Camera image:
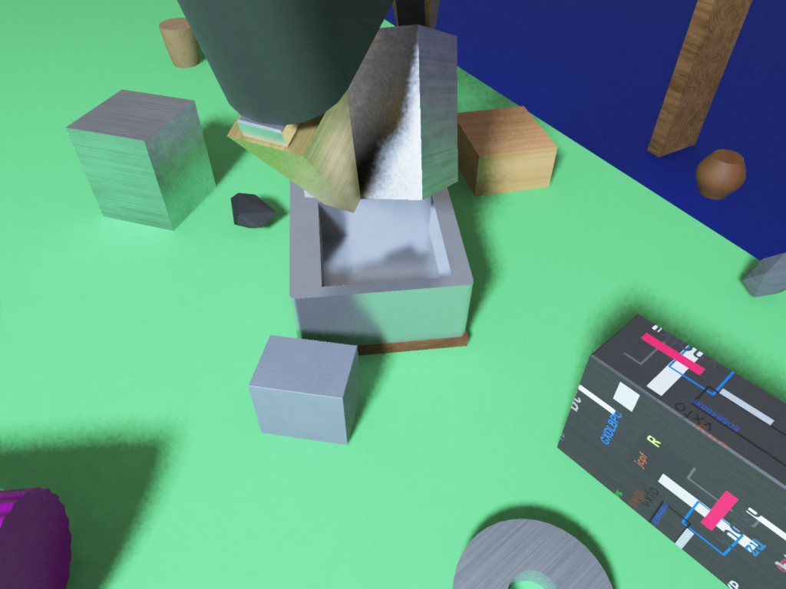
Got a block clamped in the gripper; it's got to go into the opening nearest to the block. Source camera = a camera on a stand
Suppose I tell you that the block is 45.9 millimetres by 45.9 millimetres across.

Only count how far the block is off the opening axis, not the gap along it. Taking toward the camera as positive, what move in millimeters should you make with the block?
-2 mm

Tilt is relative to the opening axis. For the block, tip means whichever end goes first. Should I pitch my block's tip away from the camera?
Yes.

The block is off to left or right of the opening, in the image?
Right

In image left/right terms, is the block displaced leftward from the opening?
No

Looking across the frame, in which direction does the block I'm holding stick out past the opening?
To the right.

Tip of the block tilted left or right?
Right

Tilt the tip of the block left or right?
Left

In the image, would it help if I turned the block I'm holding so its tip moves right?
No
